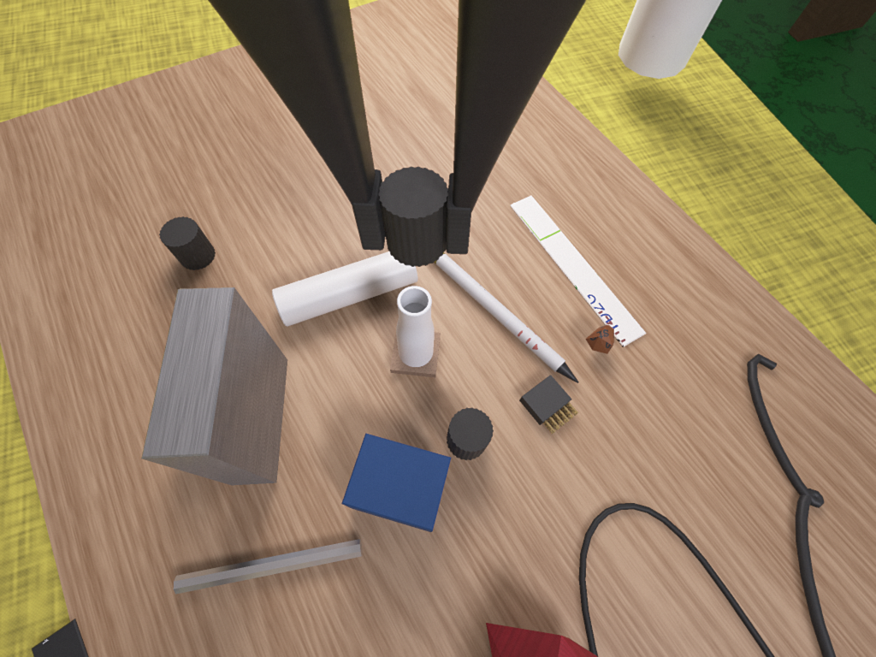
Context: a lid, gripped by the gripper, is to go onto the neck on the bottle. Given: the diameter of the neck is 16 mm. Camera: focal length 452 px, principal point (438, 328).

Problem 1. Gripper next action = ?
Swing the lid's upper end 2° to the right and 2° nearer to the camera, pivoting on its lower end. Move the lid 1.6 mm to the left and 1.3 mm further from the camera. Then guide it straight on.
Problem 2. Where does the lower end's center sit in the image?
(417, 242)
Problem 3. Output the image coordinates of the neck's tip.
(414, 300)
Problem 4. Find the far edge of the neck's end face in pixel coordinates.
(414, 285)
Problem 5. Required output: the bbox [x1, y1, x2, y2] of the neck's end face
[397, 285, 431, 316]
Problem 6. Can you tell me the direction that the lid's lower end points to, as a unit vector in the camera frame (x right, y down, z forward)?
[0.01, 0.46, 0.89]
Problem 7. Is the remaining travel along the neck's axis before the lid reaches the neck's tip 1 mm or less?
no
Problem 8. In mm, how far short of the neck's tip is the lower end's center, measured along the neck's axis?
47.2 mm
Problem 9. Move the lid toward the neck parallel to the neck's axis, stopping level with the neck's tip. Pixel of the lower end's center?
(417, 302)
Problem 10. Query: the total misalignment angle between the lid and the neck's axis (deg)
3°
